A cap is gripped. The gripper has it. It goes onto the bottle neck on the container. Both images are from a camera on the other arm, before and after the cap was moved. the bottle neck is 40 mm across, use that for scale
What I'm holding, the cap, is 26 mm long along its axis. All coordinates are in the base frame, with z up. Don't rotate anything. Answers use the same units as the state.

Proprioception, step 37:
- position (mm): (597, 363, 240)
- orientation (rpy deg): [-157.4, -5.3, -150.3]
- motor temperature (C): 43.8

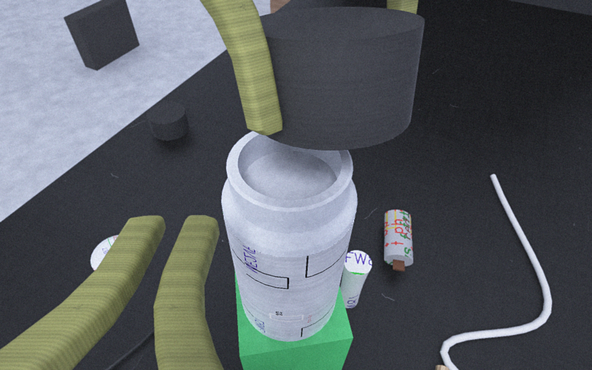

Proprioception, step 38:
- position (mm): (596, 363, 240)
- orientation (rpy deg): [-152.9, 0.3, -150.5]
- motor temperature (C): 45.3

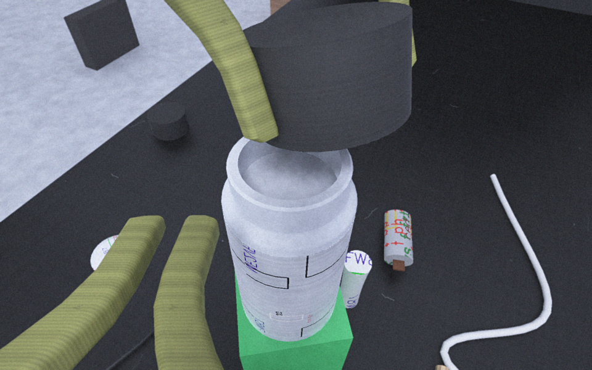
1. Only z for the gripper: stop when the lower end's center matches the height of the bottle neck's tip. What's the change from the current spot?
(0, 0, -14)
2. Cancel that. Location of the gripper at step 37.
(597, 363, 240)
